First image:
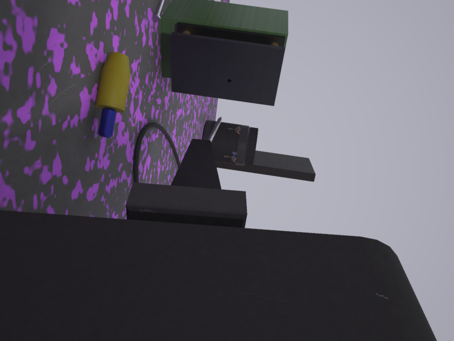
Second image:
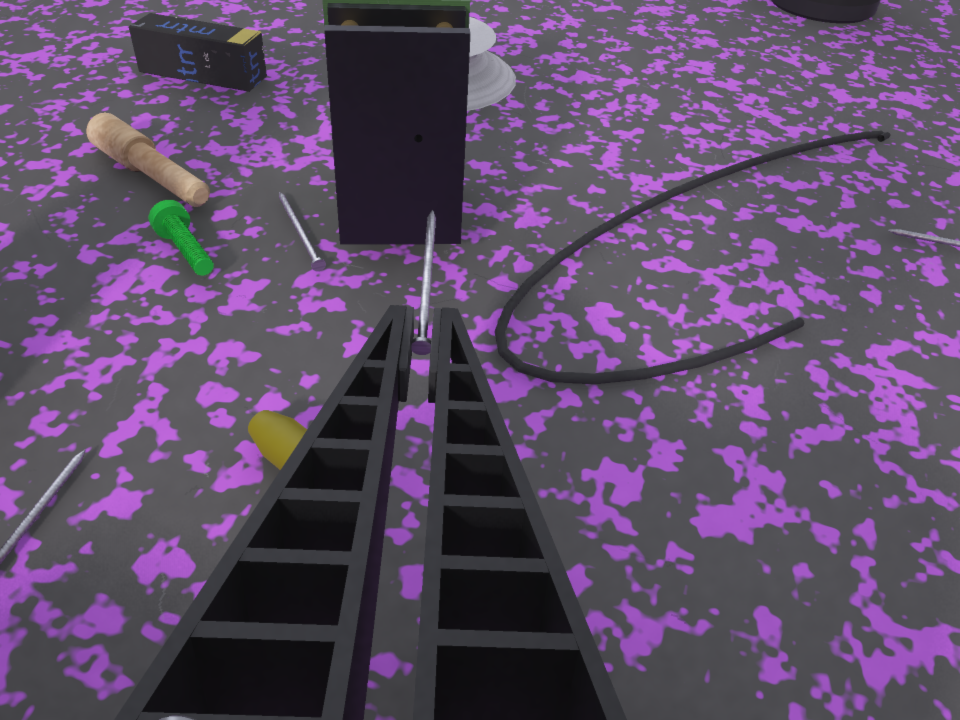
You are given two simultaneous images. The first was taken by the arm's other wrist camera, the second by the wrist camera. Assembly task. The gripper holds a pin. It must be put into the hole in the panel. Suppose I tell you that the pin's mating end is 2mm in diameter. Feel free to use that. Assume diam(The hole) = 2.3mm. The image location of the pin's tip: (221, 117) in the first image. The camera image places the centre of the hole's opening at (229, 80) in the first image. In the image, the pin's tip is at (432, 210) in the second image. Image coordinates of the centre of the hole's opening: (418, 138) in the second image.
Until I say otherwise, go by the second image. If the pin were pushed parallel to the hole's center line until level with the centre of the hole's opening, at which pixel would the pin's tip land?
(426, 138)
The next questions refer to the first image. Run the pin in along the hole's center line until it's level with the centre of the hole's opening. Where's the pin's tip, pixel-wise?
(229, 83)
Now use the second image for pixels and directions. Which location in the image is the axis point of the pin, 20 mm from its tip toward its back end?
(427, 267)
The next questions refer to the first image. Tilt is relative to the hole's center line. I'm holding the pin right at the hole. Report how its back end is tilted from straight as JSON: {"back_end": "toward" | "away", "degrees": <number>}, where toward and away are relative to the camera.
{"back_end": "toward", "degrees": 5}
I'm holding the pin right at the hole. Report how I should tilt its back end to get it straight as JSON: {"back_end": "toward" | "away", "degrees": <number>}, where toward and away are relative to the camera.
{"back_end": "away", "degrees": 5}
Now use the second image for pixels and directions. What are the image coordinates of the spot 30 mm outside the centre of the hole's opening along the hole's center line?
(422, 198)
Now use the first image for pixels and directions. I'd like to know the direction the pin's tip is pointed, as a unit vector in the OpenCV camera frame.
[0.21, -0.56, 0.80]
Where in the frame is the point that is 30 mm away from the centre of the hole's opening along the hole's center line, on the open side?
(222, 107)
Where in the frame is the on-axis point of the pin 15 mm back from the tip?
(214, 130)
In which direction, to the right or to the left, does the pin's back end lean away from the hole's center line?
left
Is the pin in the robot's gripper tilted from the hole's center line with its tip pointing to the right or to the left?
right
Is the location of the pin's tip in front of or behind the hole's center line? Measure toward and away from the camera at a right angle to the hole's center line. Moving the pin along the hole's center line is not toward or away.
behind
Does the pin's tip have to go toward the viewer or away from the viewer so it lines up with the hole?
toward
